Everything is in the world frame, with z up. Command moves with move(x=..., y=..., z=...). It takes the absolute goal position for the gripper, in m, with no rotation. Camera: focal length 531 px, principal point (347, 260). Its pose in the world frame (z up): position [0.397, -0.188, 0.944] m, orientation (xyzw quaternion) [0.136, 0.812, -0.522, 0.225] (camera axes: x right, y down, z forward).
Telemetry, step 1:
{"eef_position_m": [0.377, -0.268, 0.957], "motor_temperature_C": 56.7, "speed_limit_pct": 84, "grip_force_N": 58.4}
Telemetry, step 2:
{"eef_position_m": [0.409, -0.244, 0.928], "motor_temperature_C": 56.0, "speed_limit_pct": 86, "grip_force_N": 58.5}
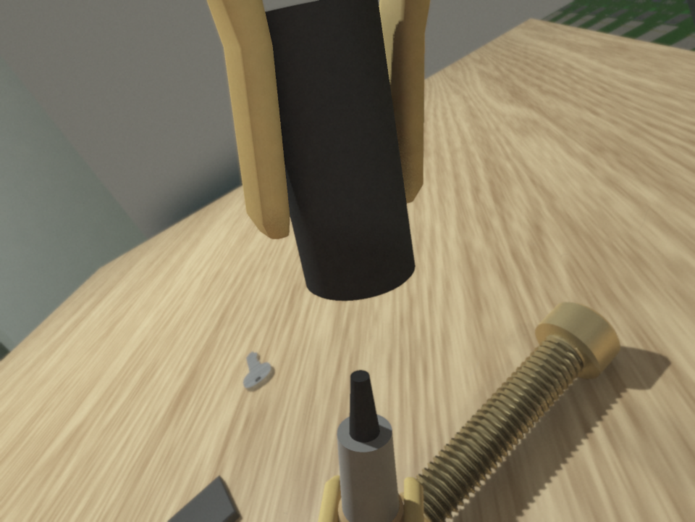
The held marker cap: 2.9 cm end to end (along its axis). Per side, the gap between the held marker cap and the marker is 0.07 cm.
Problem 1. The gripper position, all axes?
[0.409, -0.244, 0.928]
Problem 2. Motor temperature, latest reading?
56.0 C
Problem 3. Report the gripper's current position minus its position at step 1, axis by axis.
[0.032, 0.024, -0.029]
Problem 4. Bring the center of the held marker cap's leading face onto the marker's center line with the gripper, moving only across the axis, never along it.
move(x=0.410, y=-0.245, z=0.928)
